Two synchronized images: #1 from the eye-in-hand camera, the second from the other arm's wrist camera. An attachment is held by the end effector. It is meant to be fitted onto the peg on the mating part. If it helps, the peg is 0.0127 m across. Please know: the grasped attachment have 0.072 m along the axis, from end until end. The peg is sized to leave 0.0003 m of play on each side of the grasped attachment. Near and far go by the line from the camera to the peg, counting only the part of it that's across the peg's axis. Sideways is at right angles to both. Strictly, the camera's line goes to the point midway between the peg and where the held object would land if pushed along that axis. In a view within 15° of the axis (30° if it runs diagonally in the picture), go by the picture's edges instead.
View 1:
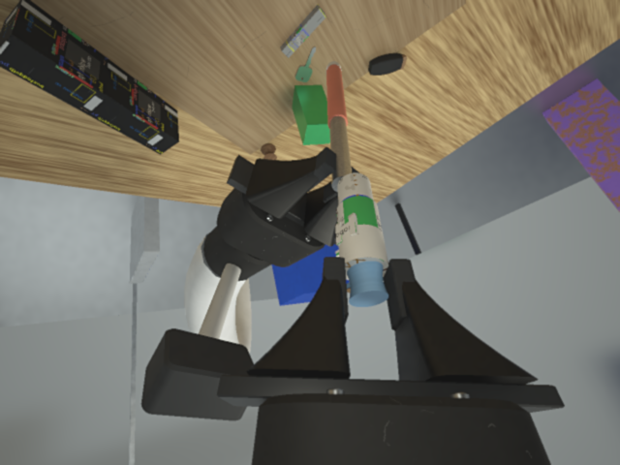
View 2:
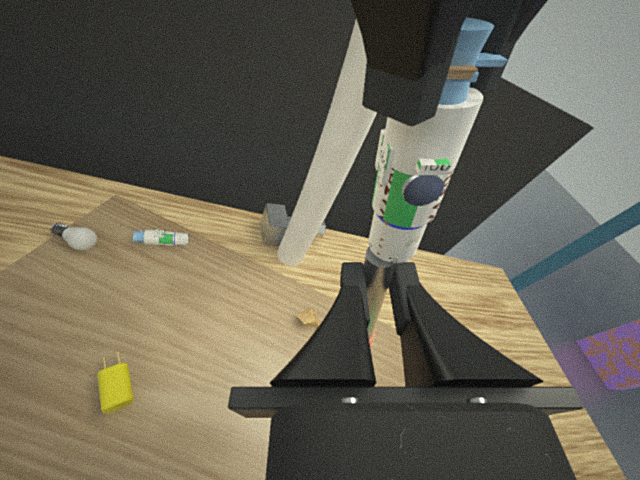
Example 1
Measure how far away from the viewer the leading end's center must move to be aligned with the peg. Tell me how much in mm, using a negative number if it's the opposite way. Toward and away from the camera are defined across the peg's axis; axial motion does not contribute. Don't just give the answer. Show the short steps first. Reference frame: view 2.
View 2: leading end at [391, 244], peg at [381, 254]
View 1: leading end at [353, 185], peg at [342, 184]
Let g be the gap along the axis, d the offset away from view 2's camera, and s the offset to the right in view 2
s ≈ 3.0 mm
In view 2 it looks 5.0 mm out along the axis: 0.67 g + 0.74 d - 0.01 s = 5.0
In view 1 it looks 1.2 mm out along the axis: 0.66 g - 0.26 d + 0.71 s = 1.2
Solving: g = 0.9 mm, d = 6.0 mm
So: -6.0
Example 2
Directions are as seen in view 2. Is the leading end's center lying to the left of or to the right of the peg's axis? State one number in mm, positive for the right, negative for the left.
3.0
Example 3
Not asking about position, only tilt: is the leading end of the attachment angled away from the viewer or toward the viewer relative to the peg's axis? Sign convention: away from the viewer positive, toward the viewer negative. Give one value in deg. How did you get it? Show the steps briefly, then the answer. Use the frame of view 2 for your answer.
Leading end at [391, 244]
30 mm back along its center line: [409, 184]
If it were straight, that would be at [409, 184]
The difference has a component of 0.3 px away from the viewer
At about 1.7 px/mm, that's 0.3 / 1.7 = 0.2 mm
Its rear end leans asin(0.2 / 30) = 0° that way
So: 0
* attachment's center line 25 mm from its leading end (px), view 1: [357, 216]
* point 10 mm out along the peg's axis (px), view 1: [343, 196]
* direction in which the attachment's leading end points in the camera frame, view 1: [0.02, -0.78, 0.63]
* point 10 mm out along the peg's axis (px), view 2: [385, 237]
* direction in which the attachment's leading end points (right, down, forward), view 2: [-0.01, 0.69, 0.72]
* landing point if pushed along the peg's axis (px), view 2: [391, 246]
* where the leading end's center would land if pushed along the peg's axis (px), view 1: [353, 184]
